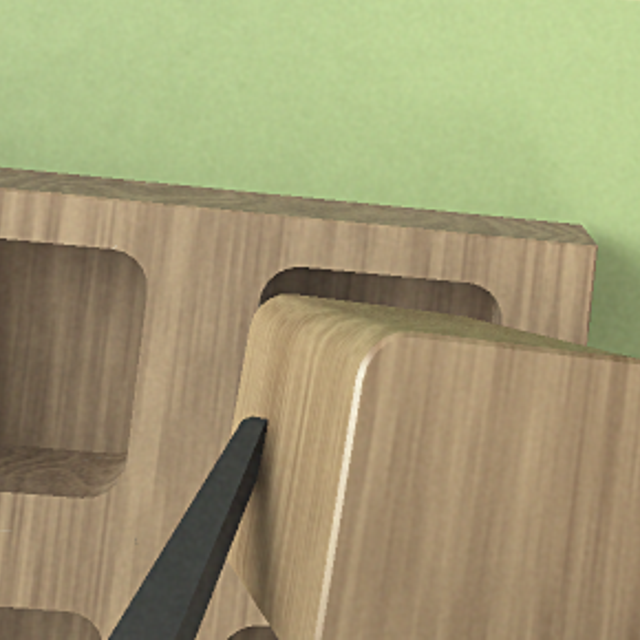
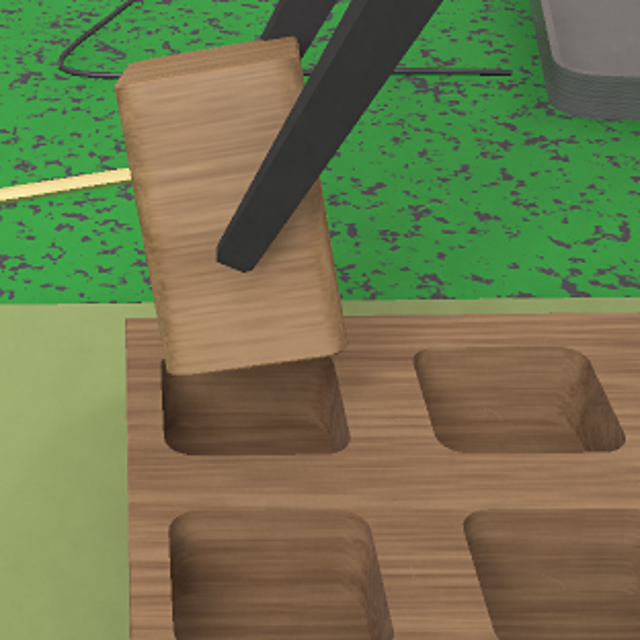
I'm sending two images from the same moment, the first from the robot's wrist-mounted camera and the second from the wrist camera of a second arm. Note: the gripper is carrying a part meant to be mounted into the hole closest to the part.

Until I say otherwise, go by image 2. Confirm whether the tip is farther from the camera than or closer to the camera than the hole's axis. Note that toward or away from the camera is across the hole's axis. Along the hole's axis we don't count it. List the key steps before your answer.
Image 2: tip at (257, 339), hole at (251, 399)
Image 1: tip at (357, 433), hole at (371, 397)
Let g be the gap along the axis, d the offset away from image 2's camera, and s the offset to the right in image 2
s ≈ 0.8 mm
In image 2 it looks 11.8 mm out along the axis: 0.81 g + 0.58 d = 11.8
In image 1 it looks -1.3 mm across the axis (right is positive): 1.0 d - 0.08 s = -1.3
Solving: g = 15.5 mm, d = -1.2 mm
Final answer: Closer
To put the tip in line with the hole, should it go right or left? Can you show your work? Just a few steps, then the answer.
Tip at (257, 339), hole at (251, 399)
Gap along the axis ≈ 15.4 mm
Pushed straight in, it lands at (255, 403)
Its miss has a component of 3.9 px right
Scale that way ≈ 4.96 px/mm
Offset = 3.9 / 4.96 = 0.8 mm
Final answer: Left
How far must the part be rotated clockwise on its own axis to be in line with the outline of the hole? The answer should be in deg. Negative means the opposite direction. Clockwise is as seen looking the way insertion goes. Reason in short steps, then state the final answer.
Across its tip, its midline runs from (173, 351) to (342, 327)
Matched to the hole, that would run from (173, 353) to (341, 326)
So it's rolled about 4° clockwise
Final answer: -4
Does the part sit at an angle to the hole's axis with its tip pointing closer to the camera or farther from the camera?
Closer
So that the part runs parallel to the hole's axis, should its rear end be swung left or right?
Right
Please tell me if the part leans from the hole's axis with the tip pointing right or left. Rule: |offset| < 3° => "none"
Right
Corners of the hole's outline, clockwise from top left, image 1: (263, 263), (506, 286), (479, 529), (234, 510)
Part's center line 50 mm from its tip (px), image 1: (482, 513)
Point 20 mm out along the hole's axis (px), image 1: (366, 440)
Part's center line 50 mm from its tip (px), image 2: (214, 94)
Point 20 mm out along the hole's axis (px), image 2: (253, 316)
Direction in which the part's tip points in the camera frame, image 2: [0.19, 0.97, 0.16]
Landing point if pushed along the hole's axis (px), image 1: (362, 400)
